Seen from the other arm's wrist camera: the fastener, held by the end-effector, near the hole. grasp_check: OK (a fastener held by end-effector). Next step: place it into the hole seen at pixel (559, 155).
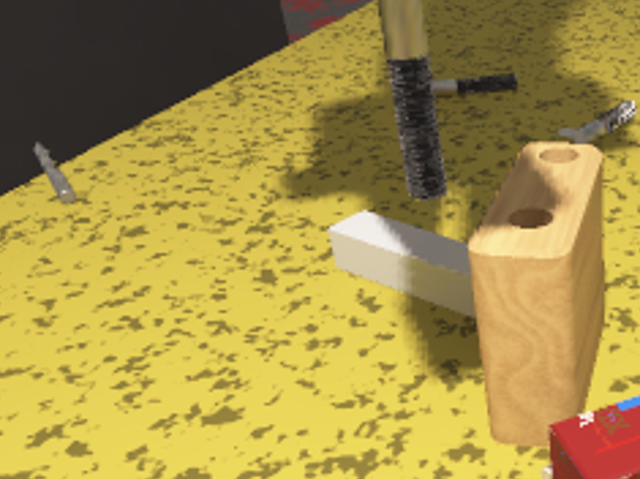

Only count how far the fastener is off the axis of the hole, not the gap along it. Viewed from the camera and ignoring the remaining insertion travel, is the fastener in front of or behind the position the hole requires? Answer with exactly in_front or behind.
in_front
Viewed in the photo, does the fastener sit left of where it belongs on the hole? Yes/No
Yes
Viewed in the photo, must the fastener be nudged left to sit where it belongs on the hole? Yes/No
No
